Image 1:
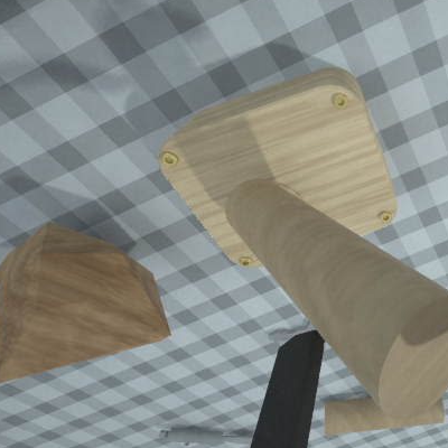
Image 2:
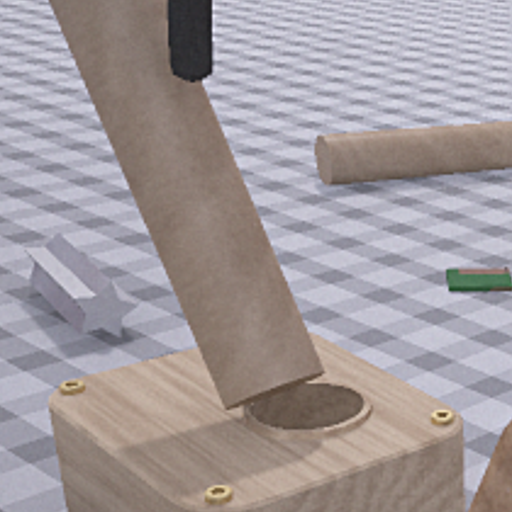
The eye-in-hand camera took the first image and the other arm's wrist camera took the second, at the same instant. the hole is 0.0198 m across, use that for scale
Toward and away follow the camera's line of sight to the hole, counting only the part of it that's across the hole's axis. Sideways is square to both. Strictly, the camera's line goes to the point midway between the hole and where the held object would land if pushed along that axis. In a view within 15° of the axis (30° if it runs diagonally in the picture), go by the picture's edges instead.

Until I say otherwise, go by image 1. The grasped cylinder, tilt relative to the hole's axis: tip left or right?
Left
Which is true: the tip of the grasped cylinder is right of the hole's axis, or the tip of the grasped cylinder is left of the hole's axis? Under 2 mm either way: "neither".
Left
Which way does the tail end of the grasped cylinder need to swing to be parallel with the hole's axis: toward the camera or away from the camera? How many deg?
Away, 25°
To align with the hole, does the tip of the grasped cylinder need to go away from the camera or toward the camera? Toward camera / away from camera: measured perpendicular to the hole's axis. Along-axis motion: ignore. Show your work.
Image 1: tip at (256, 207), hole at (271, 212)
Image 2: tip at (275, 390), hole at (307, 405)
Let g be the gap along the axis, d the offset away from image 1's camera, and s the offset to the right in image 1
s ≈ -4.7 mm
In image 1 it looks -0.6 mm out along the axis: 0.59 g + 0.81 d + 0.03 s = -0.6
In image 2 it looks 3.0 mm out along the axis: 0.9 g - 0.09 d + 0.42 s = 3.0
Solving: g = 5.1 mm, d = -4.3 mm
Answer: Away
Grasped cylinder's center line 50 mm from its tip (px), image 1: (338, 277)
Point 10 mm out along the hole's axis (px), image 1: (265, 231)
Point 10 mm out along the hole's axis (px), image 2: (303, 355)
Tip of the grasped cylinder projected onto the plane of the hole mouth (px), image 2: (278, 416)
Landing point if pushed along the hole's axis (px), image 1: (260, 198)
